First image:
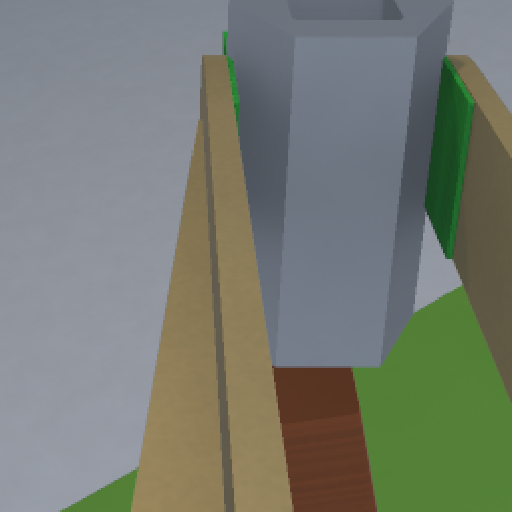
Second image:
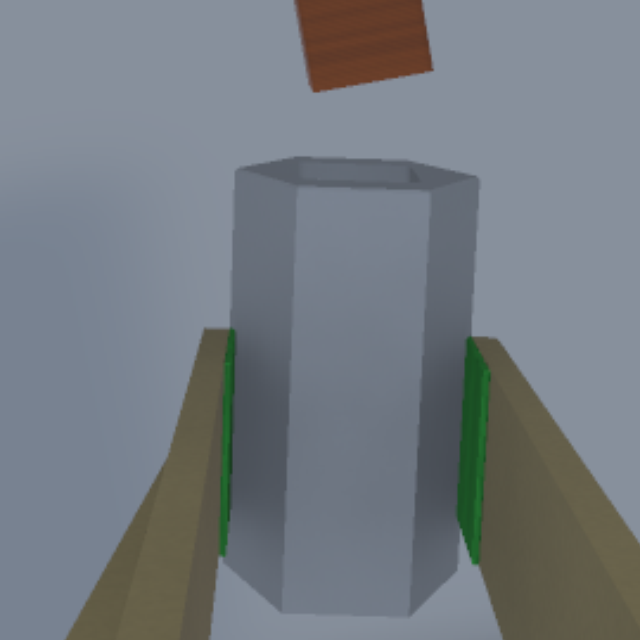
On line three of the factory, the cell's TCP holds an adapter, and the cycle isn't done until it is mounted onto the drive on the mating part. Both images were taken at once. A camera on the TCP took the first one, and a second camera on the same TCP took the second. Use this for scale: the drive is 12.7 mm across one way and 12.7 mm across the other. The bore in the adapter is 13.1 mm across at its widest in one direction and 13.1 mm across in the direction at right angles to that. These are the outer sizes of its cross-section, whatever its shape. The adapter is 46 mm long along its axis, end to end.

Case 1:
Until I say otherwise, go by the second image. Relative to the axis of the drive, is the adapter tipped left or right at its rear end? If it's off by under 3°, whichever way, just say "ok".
left

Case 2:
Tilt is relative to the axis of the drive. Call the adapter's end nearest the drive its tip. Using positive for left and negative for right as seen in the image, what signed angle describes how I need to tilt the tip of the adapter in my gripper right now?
12°

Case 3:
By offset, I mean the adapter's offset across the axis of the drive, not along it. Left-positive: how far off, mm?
3.0 mm

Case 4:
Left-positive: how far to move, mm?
-3.0 mm

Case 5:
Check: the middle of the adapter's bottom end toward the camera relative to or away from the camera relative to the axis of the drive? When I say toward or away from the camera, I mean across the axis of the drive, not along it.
away
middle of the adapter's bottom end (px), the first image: (316, 314)
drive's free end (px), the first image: (309, 389)
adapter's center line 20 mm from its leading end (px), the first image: (325, 190)
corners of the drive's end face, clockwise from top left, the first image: (263, 367), (348, 353), (360, 412), (269, 426)
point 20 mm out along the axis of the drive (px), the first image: (287, 274)
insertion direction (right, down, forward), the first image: [0.21, 0.87, 0.44]
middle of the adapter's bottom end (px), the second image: (357, 172)
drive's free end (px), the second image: (368, 78)
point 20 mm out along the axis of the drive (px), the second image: (399, 257)
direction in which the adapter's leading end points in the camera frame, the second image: [0.03, -0.99, -0.14]
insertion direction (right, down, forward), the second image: [-0.18, -0.97, -0.14]
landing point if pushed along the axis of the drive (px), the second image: (341, 80)
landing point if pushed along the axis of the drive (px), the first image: (326, 371)

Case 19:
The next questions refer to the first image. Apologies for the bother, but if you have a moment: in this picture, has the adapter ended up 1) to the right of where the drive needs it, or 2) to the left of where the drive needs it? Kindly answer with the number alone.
1
